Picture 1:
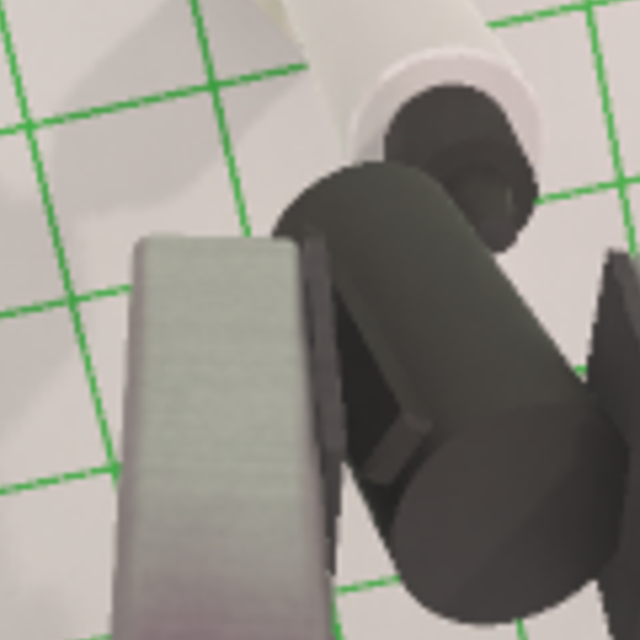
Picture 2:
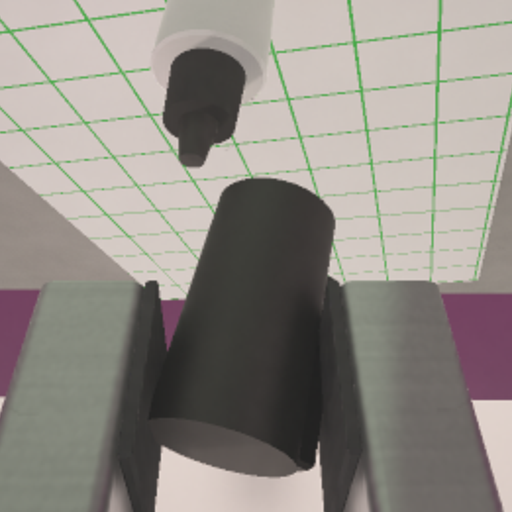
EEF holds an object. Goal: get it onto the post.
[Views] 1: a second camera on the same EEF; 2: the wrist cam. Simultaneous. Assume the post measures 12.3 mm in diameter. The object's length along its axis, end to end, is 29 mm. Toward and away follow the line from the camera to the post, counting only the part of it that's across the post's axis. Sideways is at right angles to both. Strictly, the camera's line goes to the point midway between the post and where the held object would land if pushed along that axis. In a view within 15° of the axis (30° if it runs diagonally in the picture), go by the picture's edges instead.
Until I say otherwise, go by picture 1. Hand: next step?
Swing the object's back end 6° left and 7° closer to the camera, pivoting on its leading end. Move the object 10.6 mm right and 7.3 mm farther from the camera. Then slide it straight on.

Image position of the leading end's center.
(362, 252)

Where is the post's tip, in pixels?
(496, 234)

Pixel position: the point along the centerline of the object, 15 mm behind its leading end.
(433, 373)

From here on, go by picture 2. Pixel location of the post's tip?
(191, 161)

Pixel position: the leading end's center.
(276, 213)

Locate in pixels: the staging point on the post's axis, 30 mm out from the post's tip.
(147, 392)

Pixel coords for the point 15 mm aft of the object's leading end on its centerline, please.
(251, 318)

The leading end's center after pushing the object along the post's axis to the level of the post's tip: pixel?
(279, 175)

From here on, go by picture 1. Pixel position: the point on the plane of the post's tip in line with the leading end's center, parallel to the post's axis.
(348, 214)

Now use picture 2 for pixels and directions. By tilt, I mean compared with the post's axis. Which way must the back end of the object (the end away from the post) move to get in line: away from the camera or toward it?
Away from the camera

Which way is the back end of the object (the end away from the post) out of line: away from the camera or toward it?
Toward it

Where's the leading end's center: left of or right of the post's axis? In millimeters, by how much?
12.8 mm right

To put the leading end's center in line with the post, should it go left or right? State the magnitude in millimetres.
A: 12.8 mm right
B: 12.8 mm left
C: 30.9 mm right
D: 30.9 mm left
B
